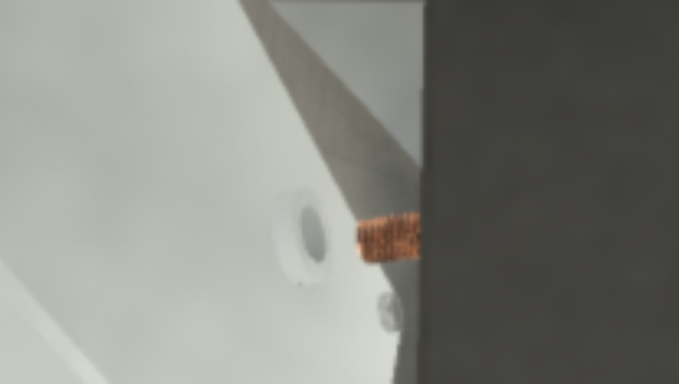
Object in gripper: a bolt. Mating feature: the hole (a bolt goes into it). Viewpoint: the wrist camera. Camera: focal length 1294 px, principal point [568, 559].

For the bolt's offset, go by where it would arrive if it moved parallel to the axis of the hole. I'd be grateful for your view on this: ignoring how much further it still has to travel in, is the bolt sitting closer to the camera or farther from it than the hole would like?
farther
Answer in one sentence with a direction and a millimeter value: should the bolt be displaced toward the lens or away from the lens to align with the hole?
It should be displaced 8 mm toward the lens.
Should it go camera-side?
Yes.
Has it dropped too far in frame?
Yes
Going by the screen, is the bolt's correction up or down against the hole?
The correction is up on the screen.
